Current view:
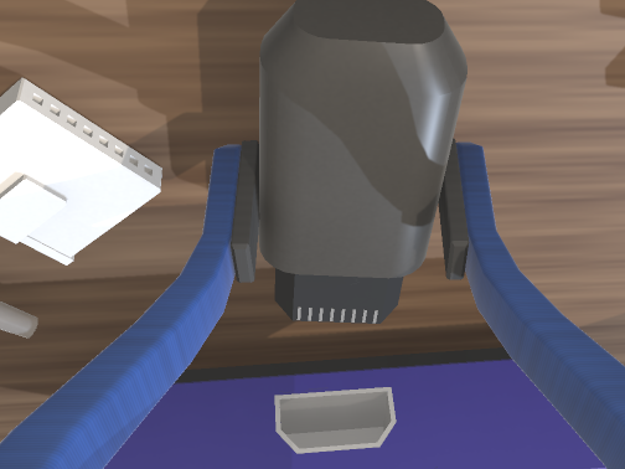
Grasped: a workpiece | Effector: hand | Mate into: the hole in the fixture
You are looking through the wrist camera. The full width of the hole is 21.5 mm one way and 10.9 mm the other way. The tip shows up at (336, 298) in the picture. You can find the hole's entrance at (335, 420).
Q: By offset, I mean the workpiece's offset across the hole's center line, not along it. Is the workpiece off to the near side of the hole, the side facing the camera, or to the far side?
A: far
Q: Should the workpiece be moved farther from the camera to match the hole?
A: No
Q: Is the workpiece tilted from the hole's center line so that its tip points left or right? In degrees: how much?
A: Left, 3 degrees
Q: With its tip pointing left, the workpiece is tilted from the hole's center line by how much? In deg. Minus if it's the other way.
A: 3
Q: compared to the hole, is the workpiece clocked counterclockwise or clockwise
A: clockwise
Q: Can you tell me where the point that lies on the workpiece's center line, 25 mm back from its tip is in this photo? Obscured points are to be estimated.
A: (348, 196)
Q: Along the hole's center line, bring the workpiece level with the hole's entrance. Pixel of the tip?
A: (334, 400)
